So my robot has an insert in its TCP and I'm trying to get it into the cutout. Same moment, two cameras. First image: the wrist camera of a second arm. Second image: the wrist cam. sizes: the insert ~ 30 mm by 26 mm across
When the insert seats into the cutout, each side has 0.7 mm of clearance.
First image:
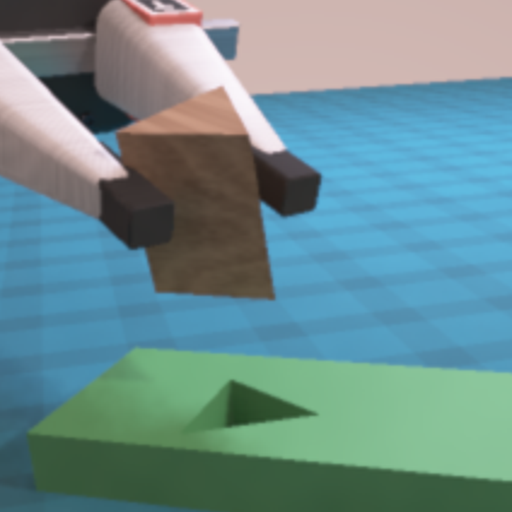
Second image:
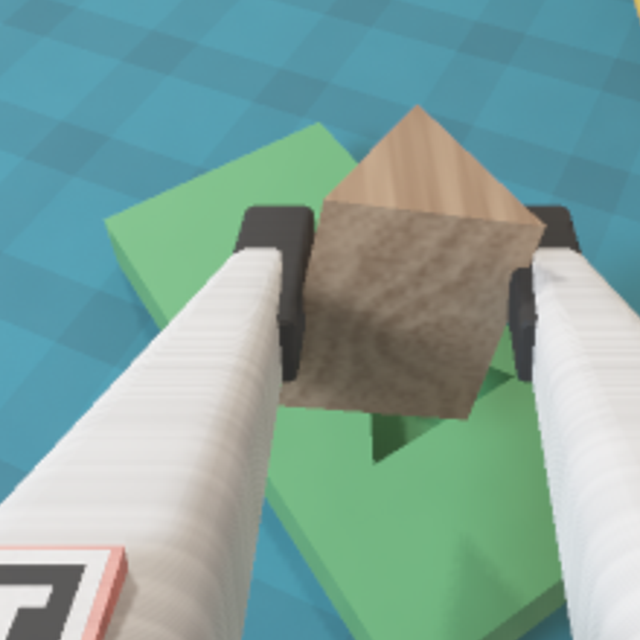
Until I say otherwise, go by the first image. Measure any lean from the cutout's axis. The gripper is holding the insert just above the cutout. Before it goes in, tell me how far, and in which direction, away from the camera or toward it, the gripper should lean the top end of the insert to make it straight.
15.3 degrees, away from the camera
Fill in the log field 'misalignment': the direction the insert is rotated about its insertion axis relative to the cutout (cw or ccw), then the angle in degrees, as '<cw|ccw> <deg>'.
cw 30.4
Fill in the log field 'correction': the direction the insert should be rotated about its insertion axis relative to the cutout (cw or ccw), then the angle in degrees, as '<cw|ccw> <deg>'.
ccw 30.4
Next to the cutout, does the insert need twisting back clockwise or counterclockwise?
counterclockwise
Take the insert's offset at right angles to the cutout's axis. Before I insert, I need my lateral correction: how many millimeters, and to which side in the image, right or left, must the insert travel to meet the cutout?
1 mm, right
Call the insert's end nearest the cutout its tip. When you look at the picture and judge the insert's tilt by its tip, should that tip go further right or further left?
The tip should go further left.
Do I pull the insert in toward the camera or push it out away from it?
Pull it in toward the camera, 17 mm.
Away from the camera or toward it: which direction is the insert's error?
Away from the camera.
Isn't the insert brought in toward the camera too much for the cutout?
No
